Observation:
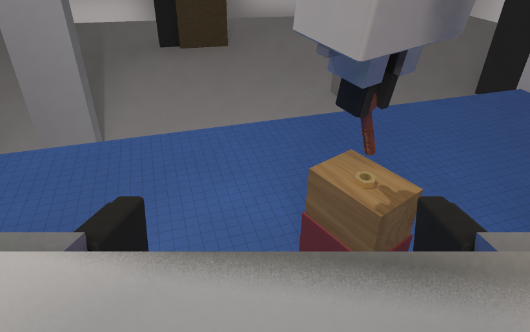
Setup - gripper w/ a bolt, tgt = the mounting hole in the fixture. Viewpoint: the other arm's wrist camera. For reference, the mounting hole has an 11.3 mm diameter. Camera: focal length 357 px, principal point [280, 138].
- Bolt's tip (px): [370, 151]
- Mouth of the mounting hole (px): [365, 176]
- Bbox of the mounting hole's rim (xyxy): [359, 173, 371, 180]
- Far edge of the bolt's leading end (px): [370, 147]
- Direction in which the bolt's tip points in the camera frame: [0.24, 0.72, 0.65]
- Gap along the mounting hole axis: 28 mm
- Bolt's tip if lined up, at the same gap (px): [370, 151]
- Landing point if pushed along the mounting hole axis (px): [365, 177]

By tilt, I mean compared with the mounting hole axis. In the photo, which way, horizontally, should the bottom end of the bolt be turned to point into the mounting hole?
Left

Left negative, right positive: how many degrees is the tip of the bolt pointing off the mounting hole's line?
11°

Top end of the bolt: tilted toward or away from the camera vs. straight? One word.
toward

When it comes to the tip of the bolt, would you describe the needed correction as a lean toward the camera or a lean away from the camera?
Toward
